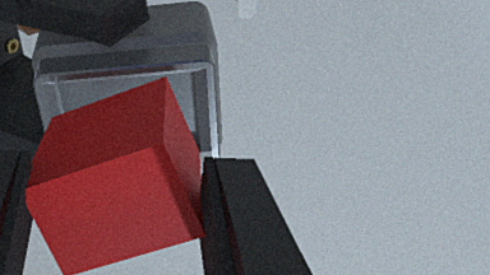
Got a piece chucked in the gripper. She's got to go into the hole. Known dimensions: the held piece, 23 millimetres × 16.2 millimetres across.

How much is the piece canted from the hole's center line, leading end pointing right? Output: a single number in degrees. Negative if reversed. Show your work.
Leading end at (125, 134)
20 mm back along its center line: (114, 196)
If it were straight, that would be at (124, 218)
The difference has a component of 10.0 px left
At about 6.48 px/mm, that's 10.0 / 6.48 = 1.5 mm
Its back end leans asin(1.5 / 20) = 4° that way, so its leading end points right
So: +4
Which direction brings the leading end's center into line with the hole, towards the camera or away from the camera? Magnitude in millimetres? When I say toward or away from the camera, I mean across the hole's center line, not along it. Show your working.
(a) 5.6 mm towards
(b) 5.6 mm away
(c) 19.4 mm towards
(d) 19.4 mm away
Leading end at (125, 134), hole at (130, 127)
Gap along the axis ≈ 9.1 mm
Pushed straight in, it lands at (125, 104)
Its miss has a component of 22.1 px towards the camera
Scale that way ≈ 3.95 px/mm
Offset = 22.1 / 3.95 = 5.6 mm
So: b
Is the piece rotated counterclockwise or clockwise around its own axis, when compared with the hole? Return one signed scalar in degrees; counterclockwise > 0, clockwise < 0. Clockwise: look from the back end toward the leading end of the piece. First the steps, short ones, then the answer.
Across its leading end, its midline runs from (70, 153) to (183, 114)
Matched to the hole, that would run from (65, 137) to (187, 131)
So it's rolled about 17° counterclockwise
So: +17
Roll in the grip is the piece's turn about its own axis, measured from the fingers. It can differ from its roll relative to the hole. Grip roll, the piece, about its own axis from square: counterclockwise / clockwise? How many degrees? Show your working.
Across its leading end, its midline runs from (70, 153) to (183, 114)
Square in the fingers, that would run from (64, 129) to (187, 138)
So it's rolled about 25° counterclockwise
So: 25° counterclockwise
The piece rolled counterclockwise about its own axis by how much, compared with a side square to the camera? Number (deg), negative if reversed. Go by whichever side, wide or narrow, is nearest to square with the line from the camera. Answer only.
+32
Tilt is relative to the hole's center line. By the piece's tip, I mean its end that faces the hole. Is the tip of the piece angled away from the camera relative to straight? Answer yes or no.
yes
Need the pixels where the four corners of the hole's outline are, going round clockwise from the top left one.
(52, 90), (196, 77), (203, 161), (70, 172)
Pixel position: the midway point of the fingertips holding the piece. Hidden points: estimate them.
(116, 184)
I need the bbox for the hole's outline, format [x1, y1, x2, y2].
[52, 77, 203, 172]
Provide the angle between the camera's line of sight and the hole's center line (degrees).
39
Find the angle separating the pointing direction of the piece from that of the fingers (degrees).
12
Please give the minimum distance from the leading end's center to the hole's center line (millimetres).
5.7
